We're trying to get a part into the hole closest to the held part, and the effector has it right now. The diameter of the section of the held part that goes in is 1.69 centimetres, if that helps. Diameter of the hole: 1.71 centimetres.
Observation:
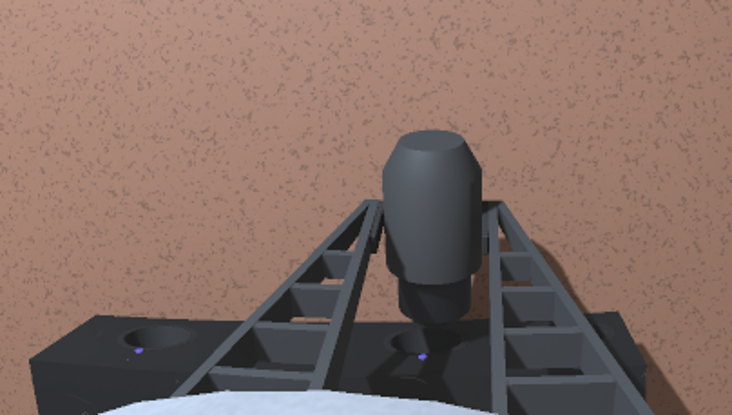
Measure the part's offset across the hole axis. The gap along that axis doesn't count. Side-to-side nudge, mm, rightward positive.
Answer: -2.4 mm
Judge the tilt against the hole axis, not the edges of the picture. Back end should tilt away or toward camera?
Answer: away
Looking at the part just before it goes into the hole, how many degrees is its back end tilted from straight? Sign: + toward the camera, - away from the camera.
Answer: +13°
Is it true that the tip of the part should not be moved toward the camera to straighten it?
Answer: No
